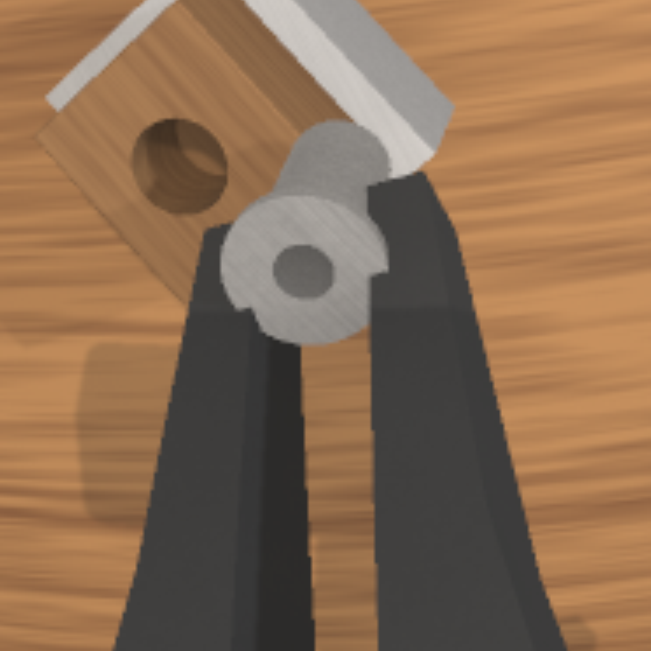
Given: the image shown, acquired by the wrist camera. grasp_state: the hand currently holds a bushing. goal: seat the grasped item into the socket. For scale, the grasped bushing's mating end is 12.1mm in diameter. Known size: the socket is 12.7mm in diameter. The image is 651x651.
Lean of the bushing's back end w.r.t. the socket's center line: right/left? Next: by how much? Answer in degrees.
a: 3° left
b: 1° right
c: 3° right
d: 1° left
c
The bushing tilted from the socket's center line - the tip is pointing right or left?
Left
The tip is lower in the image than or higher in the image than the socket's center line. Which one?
Higher
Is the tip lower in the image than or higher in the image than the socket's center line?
Higher
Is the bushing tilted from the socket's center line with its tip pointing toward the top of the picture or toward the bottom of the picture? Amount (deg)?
6° up
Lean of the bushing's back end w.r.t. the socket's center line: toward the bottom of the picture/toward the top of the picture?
Down
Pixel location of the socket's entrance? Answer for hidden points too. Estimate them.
[179, 167]
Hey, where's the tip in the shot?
[339, 168]
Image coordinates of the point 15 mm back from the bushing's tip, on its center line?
[322, 219]
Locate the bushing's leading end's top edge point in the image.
[338, 120]
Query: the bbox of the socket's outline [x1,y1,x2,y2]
[131, 118, 227, 215]
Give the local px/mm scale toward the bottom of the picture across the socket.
7.7
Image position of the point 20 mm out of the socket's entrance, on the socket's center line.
[123, 214]
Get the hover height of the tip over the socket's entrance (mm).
4.5
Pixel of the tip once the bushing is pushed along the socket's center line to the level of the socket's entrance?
[346, 158]
